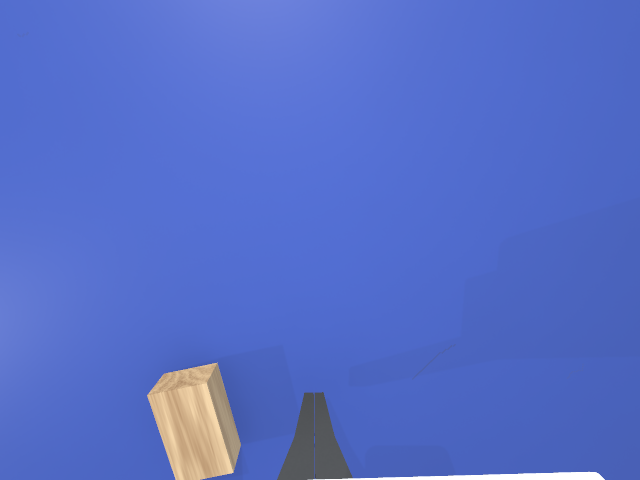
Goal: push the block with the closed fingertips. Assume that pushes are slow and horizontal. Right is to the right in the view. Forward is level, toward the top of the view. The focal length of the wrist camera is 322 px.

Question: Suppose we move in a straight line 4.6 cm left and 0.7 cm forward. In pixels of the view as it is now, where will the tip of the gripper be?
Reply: (192, 386)

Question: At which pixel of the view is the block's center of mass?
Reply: (197, 421)

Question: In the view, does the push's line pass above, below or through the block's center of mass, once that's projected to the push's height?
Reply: Above it

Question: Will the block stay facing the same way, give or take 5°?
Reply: No
